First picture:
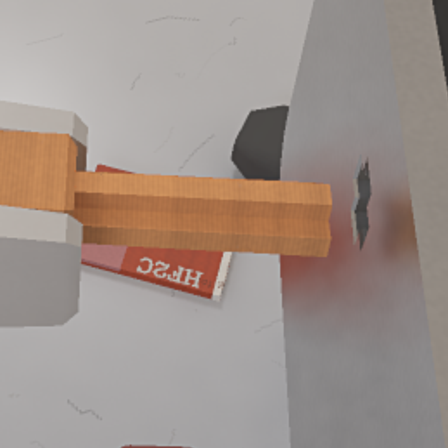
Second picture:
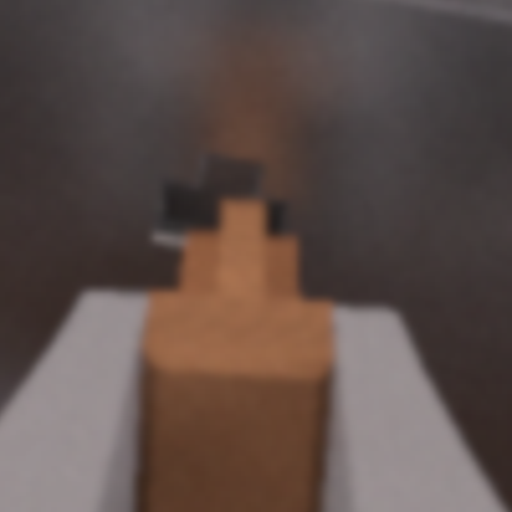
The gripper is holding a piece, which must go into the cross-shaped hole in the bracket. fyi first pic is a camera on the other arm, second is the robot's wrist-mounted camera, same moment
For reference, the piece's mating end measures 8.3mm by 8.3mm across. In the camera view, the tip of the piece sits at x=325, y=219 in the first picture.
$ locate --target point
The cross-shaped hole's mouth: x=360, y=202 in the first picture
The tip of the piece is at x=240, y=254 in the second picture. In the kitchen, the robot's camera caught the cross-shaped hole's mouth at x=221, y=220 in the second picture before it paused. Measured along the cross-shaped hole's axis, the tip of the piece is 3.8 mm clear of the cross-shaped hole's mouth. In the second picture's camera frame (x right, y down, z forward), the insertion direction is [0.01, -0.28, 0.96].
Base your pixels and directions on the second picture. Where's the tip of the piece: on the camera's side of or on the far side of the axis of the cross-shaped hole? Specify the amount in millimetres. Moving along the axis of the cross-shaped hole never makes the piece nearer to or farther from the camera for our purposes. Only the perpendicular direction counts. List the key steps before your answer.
The second picture: tip at x=240, y=254, cross-shaped hole at x=221, y=220
The first picture: tip at x=325, y=219, cross-shaped hole at x=360, y=202
Let g be the gap along the axis, d the offset away from the second picture's camera, and s the offset to the right in the second picture
s ≈ 1.6 mm
In the second picture it looks 2.4 mm out along the axis: 0.27 g + 0.96 d - 0.02 s = 2.4
In the first picture it looks 3.7 mm out along the axis: 0.98 g + 0.15 d - 0.13 s = 3.7
Solving: g = 3.8 mm, d = 1.5 mm
So: 1.5 mm to the far side
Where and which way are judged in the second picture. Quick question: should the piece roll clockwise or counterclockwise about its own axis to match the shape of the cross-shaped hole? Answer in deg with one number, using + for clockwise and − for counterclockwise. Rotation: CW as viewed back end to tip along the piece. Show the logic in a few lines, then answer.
Across its tip, its midline runs from x=185, y=251 to x=294, y=257
Matched to the cross-shaped hole, that would run from x=186, y=245 to x=294, y=263
So it's rolled about 7° counterclockwise
So: 7
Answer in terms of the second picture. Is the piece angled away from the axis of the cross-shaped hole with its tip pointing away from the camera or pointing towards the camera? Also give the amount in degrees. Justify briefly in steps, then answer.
Tip at x=240, y=254
30 mm back along its center line: x=234, y=387
If it were straight, that would be at x=230, y=386
The difference has a component of 0.3 px away from the camera
At about 14.75 px/mm, that's 0.3 / 14.75 = 0.0 mm
Its back end leans asin(0.0 / 30) = 0° that way
So: 0 degrees
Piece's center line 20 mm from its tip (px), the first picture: x=145, y=210
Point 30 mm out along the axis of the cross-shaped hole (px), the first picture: x=92, y=186
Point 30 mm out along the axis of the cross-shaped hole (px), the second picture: x=209, y=343
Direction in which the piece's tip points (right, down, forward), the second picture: [0.01, -0.28, 0.96]
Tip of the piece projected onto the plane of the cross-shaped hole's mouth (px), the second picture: x=241, y=240
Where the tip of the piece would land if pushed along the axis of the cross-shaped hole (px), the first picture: x=359, y=221
